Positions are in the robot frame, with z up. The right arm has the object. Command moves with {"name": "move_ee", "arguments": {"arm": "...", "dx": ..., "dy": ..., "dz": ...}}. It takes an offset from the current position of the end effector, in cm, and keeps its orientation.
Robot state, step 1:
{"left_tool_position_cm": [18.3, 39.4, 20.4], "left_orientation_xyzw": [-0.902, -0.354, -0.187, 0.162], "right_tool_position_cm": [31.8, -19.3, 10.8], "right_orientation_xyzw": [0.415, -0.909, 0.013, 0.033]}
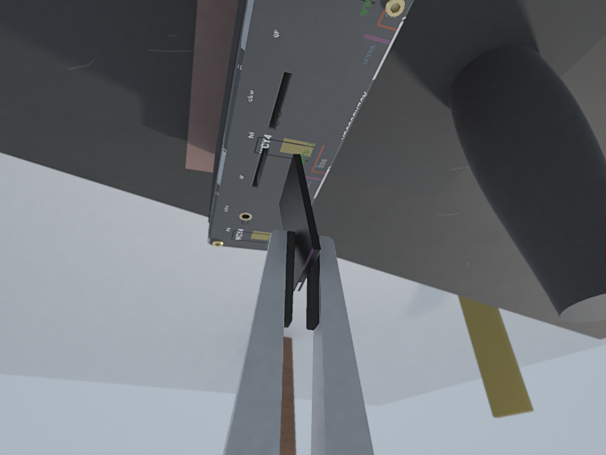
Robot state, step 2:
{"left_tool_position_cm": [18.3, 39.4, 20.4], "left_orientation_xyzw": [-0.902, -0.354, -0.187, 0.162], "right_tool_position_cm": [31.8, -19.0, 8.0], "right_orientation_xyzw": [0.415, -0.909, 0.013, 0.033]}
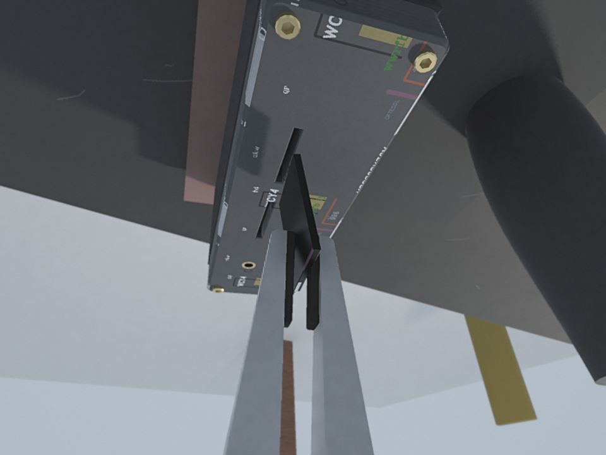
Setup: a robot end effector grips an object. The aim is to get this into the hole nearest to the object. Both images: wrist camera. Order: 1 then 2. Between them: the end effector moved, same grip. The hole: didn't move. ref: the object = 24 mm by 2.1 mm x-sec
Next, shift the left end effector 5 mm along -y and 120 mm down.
{"name": "move_ee", "arguments": {"arm": "left", "dx": 0.0, "dy": -0.5, "dz": -12.0}}
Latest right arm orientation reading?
[0.415, -0.909, 0.013, 0.033]
